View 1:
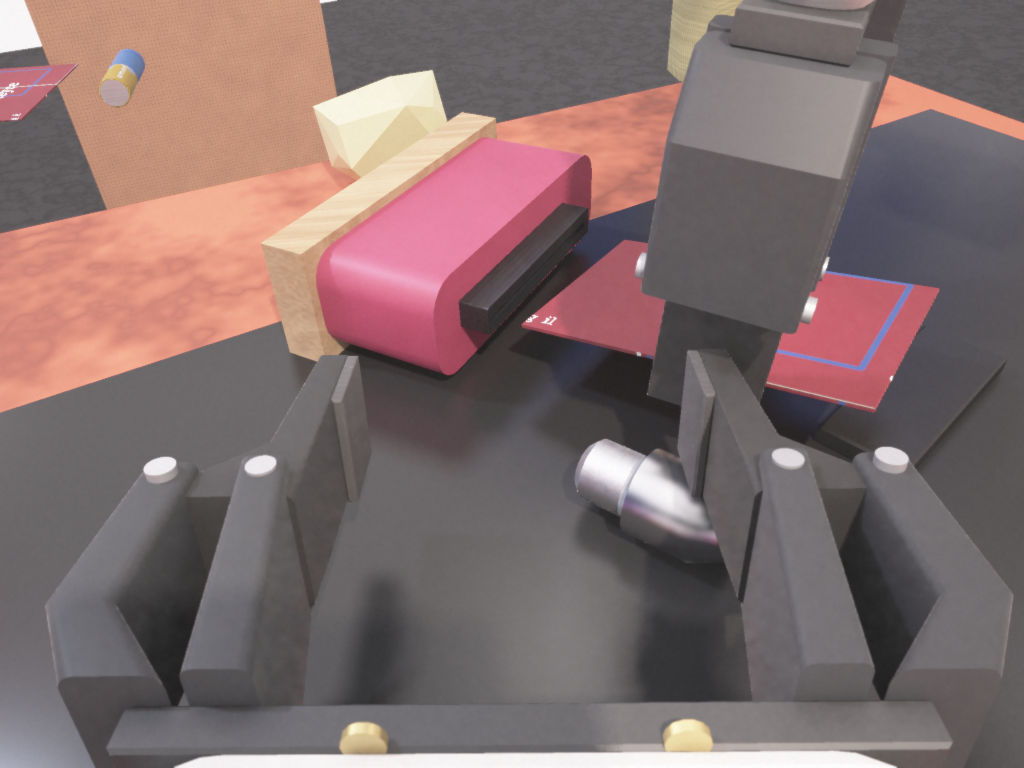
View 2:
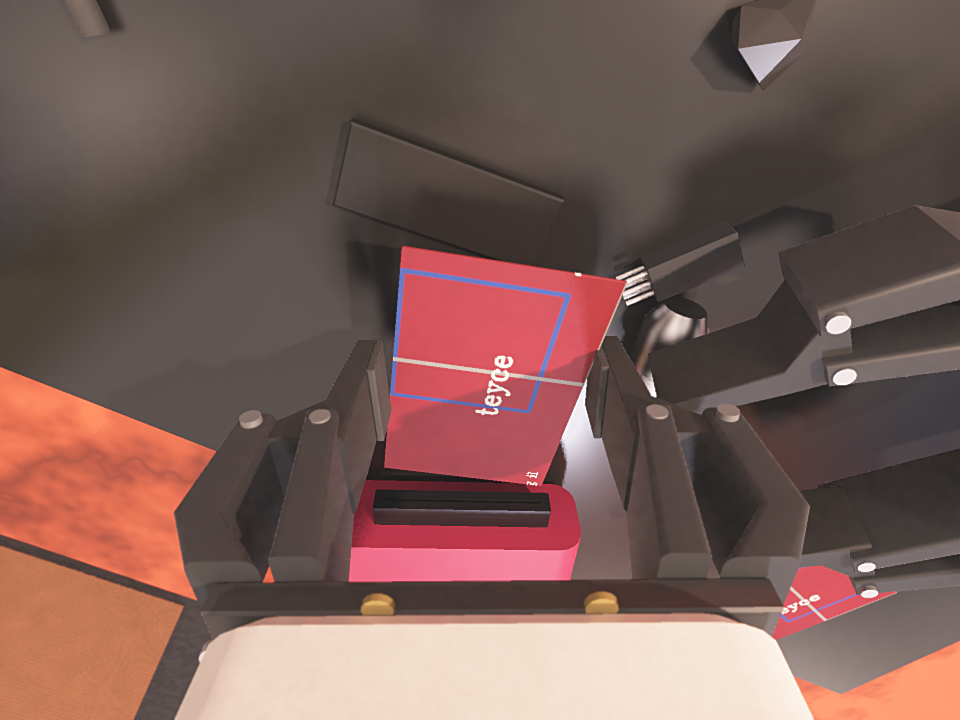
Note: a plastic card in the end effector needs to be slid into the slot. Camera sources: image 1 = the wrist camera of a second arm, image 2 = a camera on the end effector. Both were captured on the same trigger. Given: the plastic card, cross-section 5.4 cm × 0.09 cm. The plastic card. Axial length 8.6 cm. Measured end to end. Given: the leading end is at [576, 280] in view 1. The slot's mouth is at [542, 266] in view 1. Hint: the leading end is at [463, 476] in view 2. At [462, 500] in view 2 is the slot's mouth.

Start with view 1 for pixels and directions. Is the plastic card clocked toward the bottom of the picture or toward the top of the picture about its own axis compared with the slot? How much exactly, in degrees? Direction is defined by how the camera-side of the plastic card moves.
2° up
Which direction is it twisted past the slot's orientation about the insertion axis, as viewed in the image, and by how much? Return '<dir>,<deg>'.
clockwise,2
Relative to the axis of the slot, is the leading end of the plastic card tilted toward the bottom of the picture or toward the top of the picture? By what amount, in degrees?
3° down
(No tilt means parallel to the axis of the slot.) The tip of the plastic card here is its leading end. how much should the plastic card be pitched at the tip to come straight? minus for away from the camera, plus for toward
+10°
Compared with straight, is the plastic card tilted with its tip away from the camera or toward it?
It's tilted with its tip away from the camera.
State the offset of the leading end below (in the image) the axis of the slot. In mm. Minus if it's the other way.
+1.4
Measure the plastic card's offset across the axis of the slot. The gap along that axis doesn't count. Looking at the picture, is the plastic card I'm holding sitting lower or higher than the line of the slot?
lower
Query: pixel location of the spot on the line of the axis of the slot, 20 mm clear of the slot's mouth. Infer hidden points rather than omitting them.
[608, 282]
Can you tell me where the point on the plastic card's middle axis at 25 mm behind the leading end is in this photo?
[658, 295]
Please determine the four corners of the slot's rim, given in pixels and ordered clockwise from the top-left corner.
[582, 223], [582, 227], [496, 316], [496, 311]
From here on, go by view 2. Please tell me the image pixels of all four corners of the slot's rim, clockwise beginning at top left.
[386, 497], [537, 500], [538, 503], [386, 500]
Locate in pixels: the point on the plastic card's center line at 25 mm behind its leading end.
[475, 429]
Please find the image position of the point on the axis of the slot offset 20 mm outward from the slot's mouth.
[464, 459]
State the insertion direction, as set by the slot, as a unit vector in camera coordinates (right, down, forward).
[-0.05, 0.81, 0.58]
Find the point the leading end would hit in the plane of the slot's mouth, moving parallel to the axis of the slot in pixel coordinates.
[462, 496]
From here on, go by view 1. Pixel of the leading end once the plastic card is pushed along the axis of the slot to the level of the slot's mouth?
[542, 271]
